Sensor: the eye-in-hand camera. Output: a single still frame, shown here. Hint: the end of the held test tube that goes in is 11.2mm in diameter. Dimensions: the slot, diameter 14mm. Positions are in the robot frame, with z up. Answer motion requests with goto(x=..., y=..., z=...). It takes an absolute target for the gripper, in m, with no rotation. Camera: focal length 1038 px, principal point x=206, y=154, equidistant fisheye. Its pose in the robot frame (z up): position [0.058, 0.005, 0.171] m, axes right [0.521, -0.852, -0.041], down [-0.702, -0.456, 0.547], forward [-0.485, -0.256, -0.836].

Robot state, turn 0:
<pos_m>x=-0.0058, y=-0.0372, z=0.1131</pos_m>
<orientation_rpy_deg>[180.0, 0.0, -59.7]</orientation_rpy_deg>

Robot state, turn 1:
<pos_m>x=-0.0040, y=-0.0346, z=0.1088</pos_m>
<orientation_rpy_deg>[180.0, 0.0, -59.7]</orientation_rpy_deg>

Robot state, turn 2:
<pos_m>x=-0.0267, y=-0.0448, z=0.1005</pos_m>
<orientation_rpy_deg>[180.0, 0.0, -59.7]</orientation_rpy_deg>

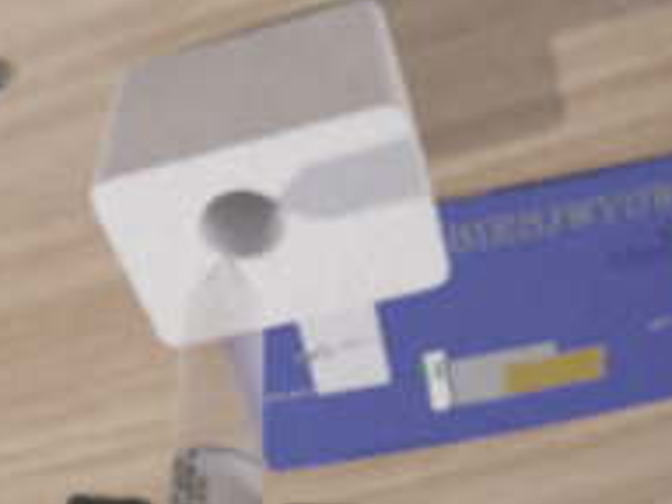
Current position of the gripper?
x=-0.0267, y=-0.0448, z=0.1005
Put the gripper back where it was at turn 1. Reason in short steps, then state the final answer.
Now at x=-0.0267, y=-0.0448, z=0.1005
Move by x=0.0227, y=0.0102, z=0.0083
x: -0.0267 + 0.0227 = -0.0040
y: -0.0448 + 0.0102 = -0.0346
z: 0.1005 + 0.0083 = 0.1088
Answer: goto(x=-0.0040, y=-0.0346, z=0.1088)
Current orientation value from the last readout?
[180.0, 0.0, -59.7]
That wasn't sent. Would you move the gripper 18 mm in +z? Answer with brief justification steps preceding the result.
Now at x=-0.0267, y=-0.0448, z=0.1005
Move by x=0.0000, y=0.0000, z=0.0180
x: -0.0267 + 0.0000 = -0.0267
y: -0.0448 + 0.0000 = -0.0448
z: 0.1005 + 0.0180 = 0.1185
Answer: goto(x=-0.0267, y=-0.0448, z=0.1185)
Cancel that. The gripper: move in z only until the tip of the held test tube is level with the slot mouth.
goto(x=-0.0267, y=-0.0448, z=0.0887)
